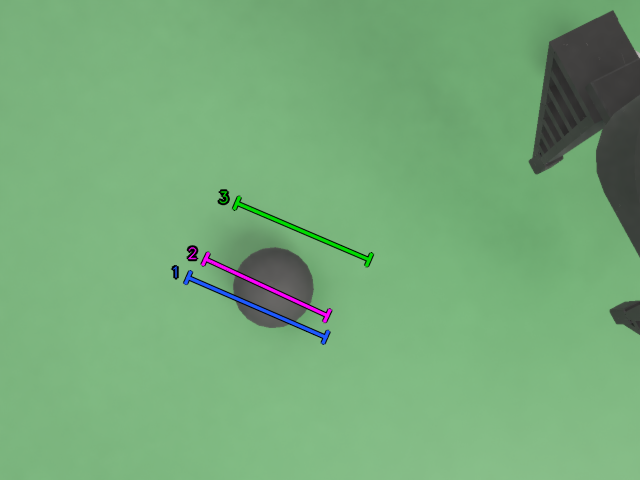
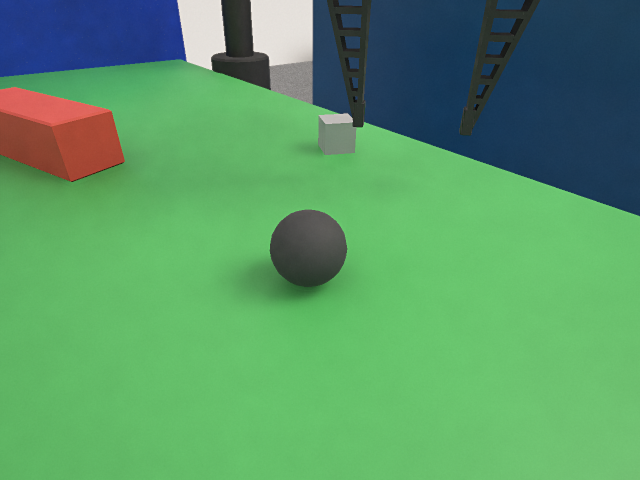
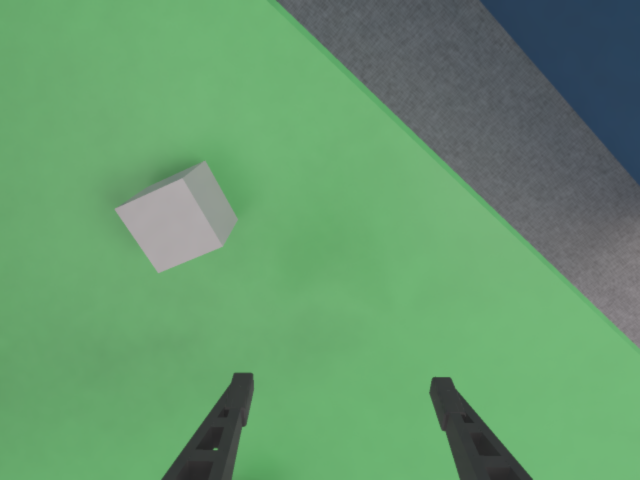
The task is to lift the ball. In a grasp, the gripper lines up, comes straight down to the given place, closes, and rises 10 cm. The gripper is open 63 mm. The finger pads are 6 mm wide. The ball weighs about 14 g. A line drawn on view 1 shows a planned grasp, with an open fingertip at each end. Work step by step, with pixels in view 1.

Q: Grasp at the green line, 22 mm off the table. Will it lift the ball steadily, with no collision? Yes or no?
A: Open fingertips: [236, 203] and [369, 259]
Way in: clear.
Between the pads: nothing. They close 8 mm to the side of it.
Answer: No
